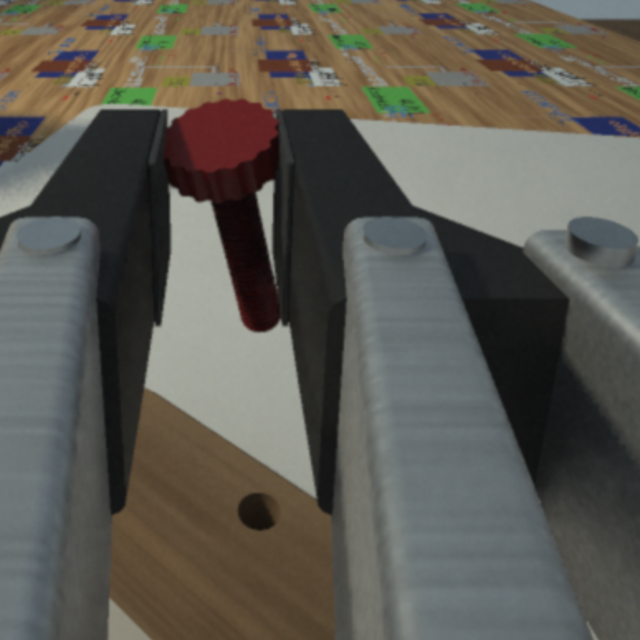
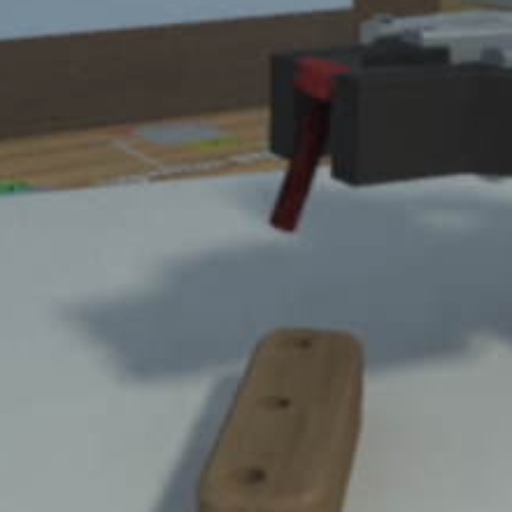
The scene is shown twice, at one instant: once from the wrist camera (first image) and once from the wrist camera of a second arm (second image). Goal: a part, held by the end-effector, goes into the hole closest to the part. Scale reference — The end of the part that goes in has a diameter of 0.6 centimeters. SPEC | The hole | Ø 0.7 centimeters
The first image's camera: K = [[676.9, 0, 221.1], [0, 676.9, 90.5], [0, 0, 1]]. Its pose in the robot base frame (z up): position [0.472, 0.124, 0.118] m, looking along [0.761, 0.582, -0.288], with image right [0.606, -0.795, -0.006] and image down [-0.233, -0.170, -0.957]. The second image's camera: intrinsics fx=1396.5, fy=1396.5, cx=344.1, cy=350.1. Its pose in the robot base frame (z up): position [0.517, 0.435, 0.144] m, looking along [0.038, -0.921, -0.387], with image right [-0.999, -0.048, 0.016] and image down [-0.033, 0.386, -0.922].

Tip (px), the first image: [261, 316]
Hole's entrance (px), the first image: [259, 510]
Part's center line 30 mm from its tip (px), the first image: [222, 152]
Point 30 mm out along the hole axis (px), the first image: [261, 354]
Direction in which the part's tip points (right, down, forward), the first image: [0.19, 0.83, 0.52]
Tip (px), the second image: [281, 226]
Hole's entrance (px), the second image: [273, 402]
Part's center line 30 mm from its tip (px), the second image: [331, 85]
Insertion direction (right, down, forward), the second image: [-0.02, 0.92, 0.39]
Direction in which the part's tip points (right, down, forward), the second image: [-0.33, 0.87, 0.37]
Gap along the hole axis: 0.0381 m
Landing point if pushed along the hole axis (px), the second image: [282, 400]
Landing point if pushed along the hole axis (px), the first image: [259, 522]
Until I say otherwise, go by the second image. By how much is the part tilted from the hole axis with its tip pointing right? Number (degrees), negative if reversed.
-18
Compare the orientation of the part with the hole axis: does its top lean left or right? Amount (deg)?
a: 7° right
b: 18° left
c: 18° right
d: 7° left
c
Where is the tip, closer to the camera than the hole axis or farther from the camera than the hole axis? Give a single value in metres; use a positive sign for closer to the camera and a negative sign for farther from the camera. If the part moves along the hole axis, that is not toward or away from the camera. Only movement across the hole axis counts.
-0.0010
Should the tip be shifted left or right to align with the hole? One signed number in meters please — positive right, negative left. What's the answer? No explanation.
-0.0018
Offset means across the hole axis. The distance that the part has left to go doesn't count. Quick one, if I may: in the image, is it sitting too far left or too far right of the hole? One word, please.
right
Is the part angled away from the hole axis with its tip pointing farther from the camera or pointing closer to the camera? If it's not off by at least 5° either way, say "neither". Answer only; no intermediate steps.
neither
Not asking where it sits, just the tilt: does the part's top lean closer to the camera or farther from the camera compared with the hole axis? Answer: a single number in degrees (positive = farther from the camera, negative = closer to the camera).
-1
